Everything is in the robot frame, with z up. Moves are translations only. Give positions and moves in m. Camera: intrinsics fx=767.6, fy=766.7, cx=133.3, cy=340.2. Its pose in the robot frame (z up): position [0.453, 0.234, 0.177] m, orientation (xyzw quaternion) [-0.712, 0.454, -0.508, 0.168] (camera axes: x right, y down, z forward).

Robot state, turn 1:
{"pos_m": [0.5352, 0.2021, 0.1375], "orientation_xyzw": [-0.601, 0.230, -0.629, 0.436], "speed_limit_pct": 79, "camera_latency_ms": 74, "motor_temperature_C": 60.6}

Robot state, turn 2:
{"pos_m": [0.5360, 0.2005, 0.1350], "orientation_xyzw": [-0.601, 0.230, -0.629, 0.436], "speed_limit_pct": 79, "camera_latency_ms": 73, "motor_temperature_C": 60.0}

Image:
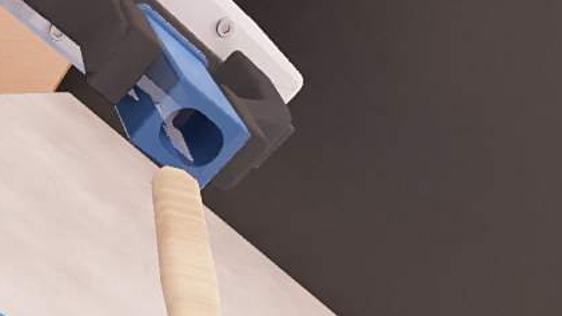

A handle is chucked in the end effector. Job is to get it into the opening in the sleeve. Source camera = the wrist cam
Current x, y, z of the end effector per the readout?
[0.5360, 0.2005, 0.1350]
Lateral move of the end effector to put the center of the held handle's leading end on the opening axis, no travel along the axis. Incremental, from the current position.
[0.0021, -0.0058, 0.0039]
